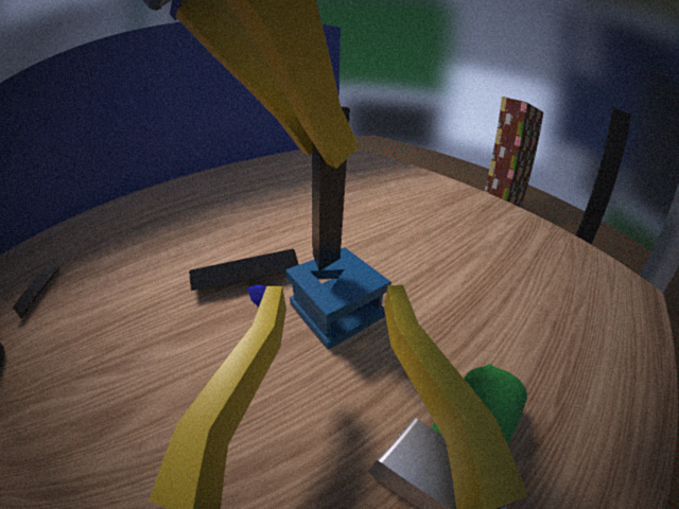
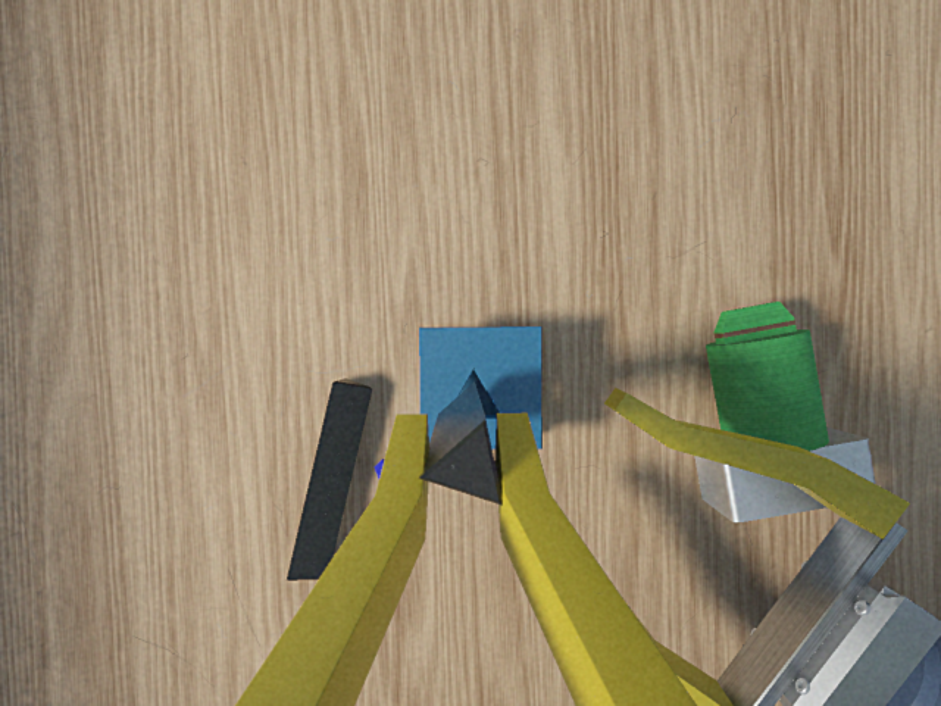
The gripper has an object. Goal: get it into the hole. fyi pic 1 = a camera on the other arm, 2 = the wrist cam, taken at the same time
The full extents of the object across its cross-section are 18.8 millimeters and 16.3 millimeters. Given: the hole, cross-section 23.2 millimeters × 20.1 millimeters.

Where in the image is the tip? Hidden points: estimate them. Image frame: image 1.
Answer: [323, 262]

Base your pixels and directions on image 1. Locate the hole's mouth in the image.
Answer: [327, 276]

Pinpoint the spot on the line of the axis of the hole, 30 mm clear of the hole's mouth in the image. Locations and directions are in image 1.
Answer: [327, 236]

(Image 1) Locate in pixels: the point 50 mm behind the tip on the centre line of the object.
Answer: [325, 188]

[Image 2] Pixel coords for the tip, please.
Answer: [465, 407]

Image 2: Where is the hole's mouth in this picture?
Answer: [474, 401]

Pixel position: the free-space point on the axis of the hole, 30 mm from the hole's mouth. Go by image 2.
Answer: [471, 412]

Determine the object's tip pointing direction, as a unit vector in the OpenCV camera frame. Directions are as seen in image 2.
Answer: [-0.02, -0.03, 1.00]

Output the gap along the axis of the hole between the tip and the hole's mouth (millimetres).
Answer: 10.2 mm

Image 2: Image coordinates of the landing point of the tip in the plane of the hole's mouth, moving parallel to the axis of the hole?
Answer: [466, 404]

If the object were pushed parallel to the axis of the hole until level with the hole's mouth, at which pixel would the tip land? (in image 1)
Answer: [324, 274]

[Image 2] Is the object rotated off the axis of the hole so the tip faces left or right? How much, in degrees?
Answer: Left, 3°

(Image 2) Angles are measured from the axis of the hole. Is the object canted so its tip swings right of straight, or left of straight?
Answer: Left

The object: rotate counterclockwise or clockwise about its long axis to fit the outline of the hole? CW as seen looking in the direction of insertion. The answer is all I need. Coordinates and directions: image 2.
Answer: Counterclockwise

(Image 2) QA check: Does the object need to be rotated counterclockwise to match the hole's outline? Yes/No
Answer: Yes

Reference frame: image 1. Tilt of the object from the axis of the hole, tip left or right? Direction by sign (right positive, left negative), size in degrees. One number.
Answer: -2
